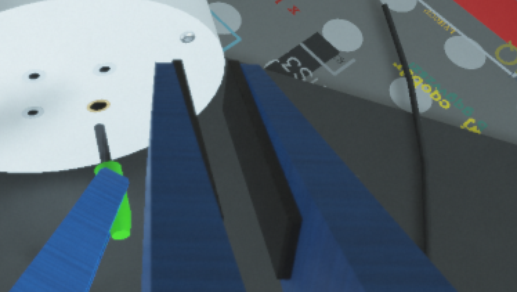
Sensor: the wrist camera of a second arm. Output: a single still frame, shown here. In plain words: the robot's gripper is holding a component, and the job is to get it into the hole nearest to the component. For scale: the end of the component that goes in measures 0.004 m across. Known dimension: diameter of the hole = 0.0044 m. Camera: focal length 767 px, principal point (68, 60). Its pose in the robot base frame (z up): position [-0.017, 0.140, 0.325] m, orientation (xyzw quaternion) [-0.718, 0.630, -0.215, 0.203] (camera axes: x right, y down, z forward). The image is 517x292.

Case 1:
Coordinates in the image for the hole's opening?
(104, 69)
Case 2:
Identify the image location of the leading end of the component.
(99, 125)
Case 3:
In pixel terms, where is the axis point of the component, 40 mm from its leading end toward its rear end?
(119, 226)
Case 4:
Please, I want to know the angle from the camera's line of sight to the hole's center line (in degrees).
58°
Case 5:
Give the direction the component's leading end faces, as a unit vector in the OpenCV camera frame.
[-0.14, -0.76, 0.63]
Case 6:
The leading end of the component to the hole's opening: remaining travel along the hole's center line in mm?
23.1 mm
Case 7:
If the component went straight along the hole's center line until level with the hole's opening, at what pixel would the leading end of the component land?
(88, 71)
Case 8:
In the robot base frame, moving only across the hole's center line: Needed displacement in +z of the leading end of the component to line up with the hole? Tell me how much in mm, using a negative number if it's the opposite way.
0.3
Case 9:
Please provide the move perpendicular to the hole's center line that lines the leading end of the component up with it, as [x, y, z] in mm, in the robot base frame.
[1.6, -5.9, 0.3]
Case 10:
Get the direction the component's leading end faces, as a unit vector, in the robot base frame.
[0.96, 0.25, -0.10]
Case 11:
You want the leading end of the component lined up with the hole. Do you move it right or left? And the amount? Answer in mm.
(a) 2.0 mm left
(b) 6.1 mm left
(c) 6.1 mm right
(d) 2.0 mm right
c
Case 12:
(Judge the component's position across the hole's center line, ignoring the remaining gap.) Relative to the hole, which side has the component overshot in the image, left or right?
Left
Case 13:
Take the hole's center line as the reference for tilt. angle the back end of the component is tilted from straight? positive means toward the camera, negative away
+6°
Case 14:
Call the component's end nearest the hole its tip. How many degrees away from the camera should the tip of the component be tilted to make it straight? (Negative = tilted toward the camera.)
-6°
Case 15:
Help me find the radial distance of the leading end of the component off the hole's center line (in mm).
6.1 mm
